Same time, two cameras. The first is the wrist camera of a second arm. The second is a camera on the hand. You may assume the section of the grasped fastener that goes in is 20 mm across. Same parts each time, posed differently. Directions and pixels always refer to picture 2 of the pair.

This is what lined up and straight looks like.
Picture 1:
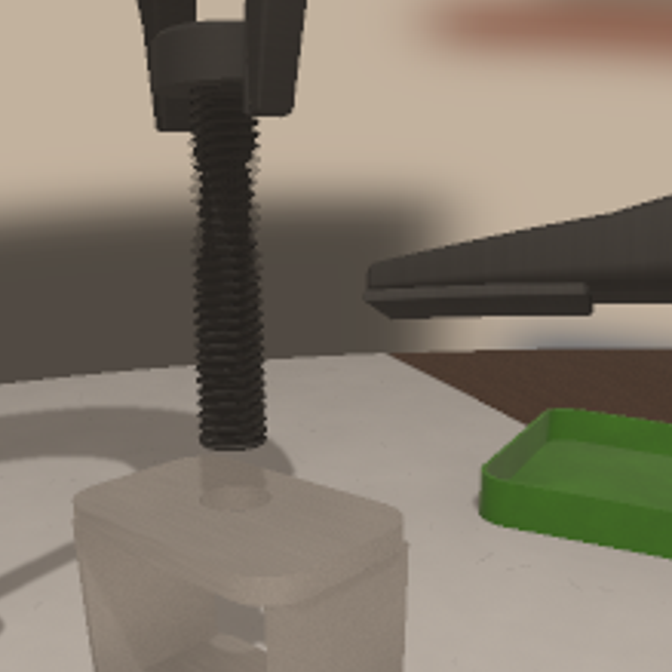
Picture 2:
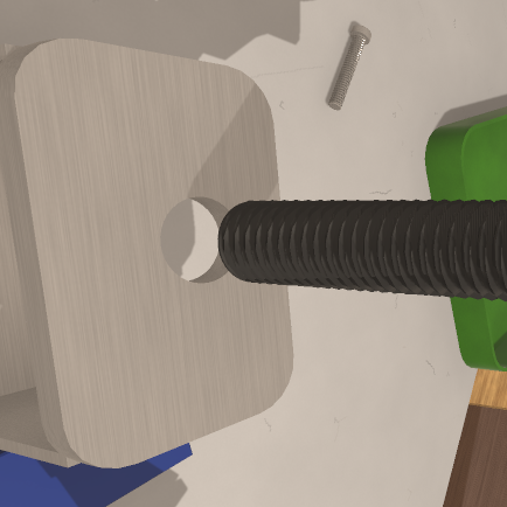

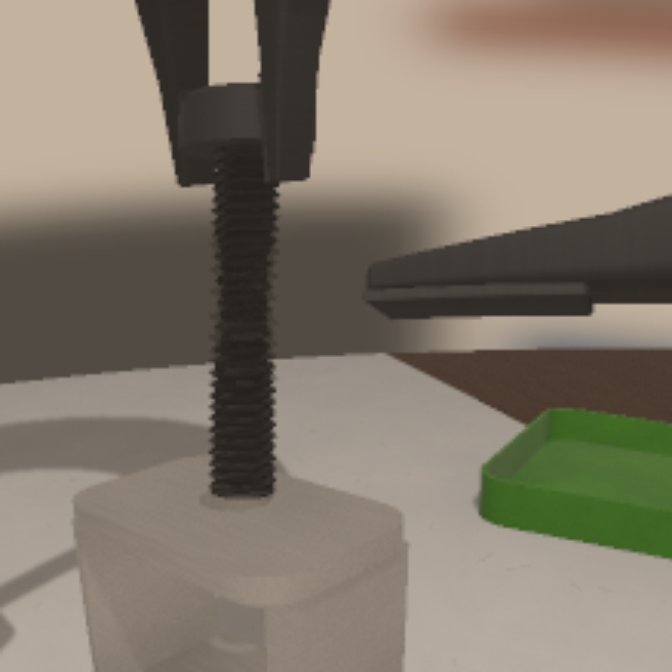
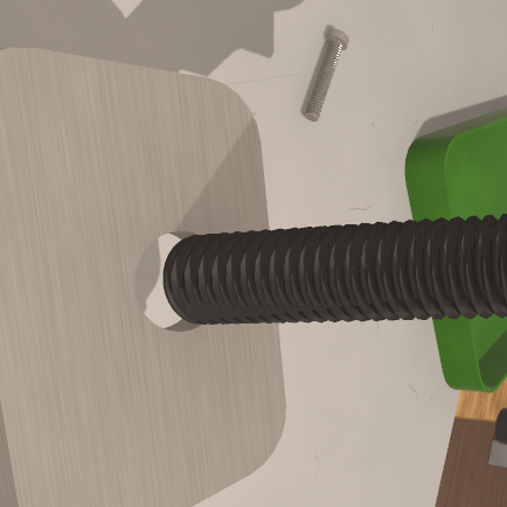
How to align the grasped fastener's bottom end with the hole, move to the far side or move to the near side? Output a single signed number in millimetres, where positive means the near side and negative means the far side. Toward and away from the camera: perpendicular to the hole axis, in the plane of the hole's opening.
2.7
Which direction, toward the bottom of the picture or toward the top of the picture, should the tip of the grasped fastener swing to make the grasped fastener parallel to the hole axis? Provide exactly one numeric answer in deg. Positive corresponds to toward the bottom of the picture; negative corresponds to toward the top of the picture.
-4
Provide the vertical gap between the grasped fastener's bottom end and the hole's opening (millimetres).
1.2 mm

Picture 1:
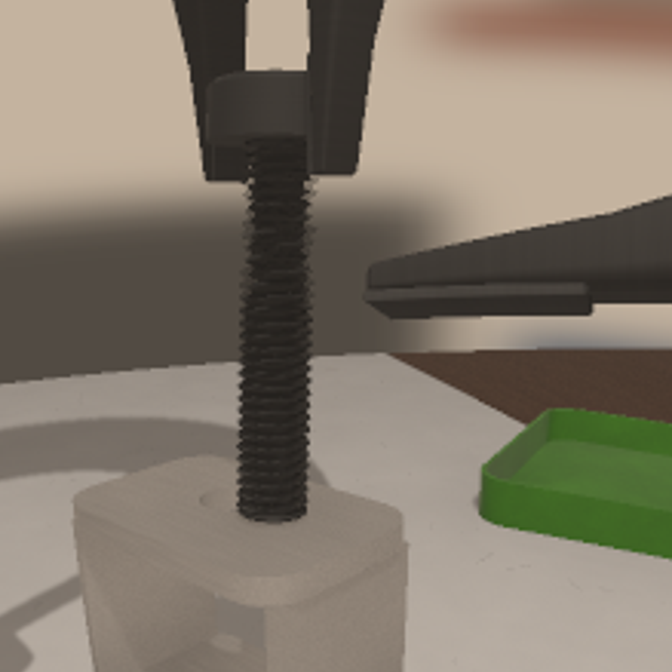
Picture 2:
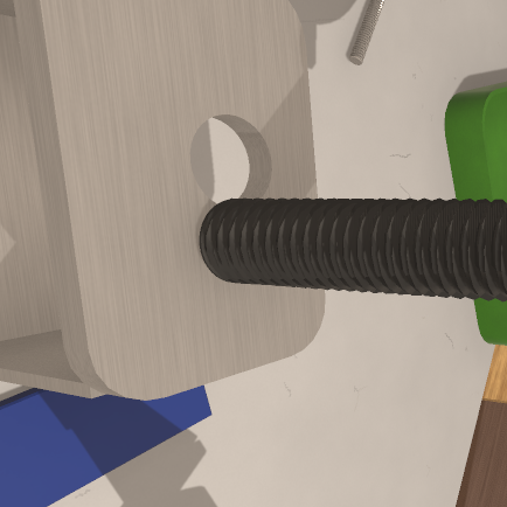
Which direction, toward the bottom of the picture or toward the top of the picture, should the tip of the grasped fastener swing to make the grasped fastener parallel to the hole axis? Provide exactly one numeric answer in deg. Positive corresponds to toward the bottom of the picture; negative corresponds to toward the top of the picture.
0
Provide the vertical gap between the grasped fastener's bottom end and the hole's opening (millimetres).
1.0 mm
